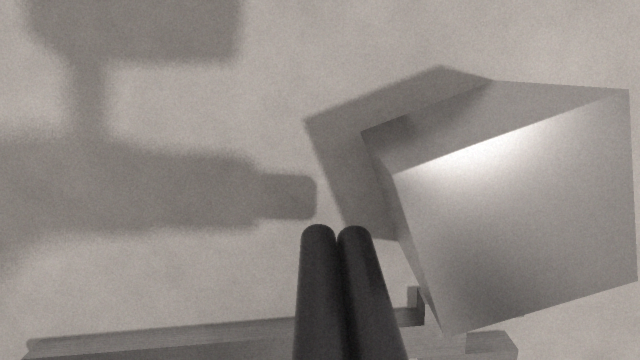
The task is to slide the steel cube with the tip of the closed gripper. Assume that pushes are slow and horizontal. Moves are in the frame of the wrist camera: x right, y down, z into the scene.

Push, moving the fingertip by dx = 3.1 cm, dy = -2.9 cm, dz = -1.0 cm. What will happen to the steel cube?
It slides, and turns clockwise by about 30° (seen from above).
